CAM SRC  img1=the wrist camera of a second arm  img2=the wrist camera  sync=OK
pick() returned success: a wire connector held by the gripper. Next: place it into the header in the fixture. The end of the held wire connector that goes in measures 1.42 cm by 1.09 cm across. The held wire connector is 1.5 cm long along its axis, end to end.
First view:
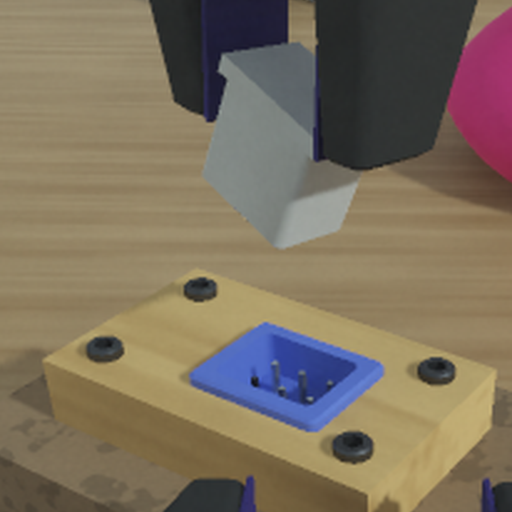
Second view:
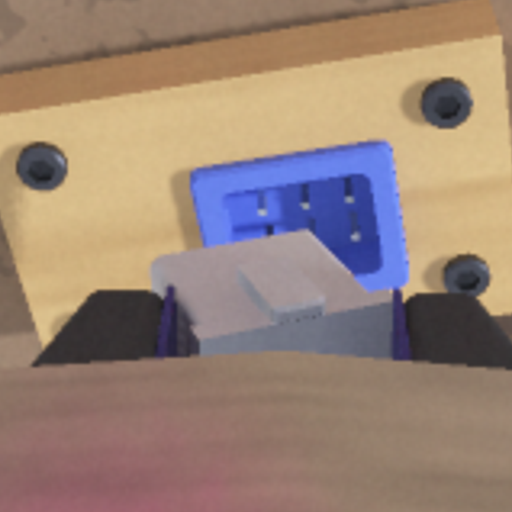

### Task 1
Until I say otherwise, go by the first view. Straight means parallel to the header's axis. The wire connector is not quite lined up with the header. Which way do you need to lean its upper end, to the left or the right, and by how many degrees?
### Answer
To the left, 18°
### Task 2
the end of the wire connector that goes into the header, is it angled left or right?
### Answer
left
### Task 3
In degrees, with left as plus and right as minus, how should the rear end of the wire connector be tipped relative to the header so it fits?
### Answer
+18°
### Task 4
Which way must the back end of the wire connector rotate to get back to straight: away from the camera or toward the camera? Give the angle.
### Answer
Away from the camera, 12°
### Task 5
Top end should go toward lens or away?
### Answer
away
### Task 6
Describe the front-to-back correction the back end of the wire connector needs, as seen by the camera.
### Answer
Leaning away from the camera
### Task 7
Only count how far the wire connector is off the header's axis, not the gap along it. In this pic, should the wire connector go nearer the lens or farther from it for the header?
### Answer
Nearer
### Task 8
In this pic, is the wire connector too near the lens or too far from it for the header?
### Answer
Too far
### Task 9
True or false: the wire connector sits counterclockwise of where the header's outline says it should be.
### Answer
False.
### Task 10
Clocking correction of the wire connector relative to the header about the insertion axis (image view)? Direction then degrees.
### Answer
CCW 10 deg
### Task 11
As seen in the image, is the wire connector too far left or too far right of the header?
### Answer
Too far left
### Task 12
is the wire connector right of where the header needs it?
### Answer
no
